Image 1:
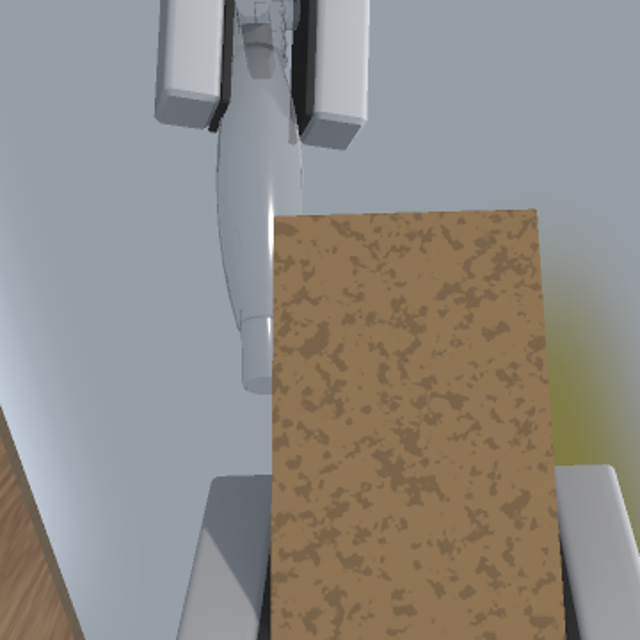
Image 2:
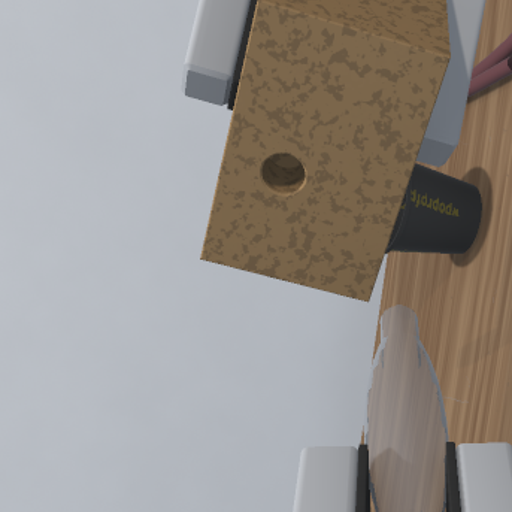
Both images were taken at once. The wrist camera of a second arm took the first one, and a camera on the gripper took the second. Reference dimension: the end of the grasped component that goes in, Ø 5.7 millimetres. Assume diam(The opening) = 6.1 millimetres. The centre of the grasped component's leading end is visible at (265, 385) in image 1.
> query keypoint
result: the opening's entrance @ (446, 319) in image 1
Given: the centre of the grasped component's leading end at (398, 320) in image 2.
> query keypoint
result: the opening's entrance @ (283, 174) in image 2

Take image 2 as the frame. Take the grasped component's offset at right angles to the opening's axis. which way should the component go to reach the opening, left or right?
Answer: left
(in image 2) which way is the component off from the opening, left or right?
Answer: right
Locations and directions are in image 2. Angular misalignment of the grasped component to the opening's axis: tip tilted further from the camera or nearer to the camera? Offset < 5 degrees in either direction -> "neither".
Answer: neither
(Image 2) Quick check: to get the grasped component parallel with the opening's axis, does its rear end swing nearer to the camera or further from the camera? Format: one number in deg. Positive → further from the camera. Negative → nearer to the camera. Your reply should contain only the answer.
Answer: +1
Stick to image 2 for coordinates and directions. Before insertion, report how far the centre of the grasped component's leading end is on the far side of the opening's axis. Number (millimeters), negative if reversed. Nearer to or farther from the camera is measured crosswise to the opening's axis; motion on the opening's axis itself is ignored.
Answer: +22
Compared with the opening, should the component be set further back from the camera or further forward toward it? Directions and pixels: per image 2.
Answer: Further forward
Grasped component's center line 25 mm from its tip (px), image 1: (260, 209)
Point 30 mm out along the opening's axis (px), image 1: (437, 96)
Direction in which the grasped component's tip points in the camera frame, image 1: [0.07, 0.94, -0.33]
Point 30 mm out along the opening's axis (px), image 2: (265, 290)
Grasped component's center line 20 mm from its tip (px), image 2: (403, 398)
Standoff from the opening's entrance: 1 mm
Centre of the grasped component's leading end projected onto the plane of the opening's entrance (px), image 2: (398, 317)
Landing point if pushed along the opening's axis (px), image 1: (265, 392)
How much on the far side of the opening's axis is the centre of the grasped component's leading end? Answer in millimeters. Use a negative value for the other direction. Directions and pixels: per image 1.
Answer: +19
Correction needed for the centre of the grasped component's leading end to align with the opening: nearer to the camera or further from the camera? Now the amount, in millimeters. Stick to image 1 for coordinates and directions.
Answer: 19 mm nearer
